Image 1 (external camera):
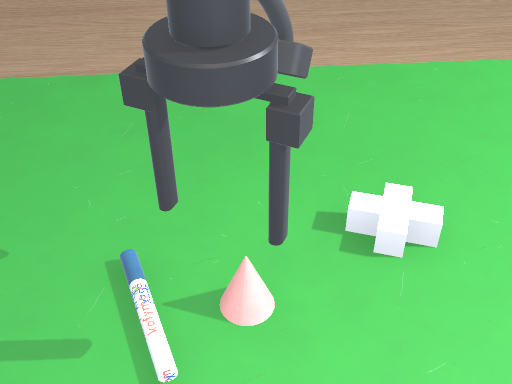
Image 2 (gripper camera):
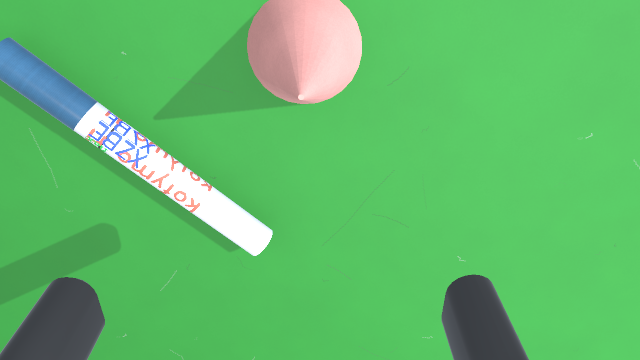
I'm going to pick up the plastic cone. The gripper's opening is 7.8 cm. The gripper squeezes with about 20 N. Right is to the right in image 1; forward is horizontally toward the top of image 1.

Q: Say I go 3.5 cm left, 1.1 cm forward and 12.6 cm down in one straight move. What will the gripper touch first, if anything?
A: The marker
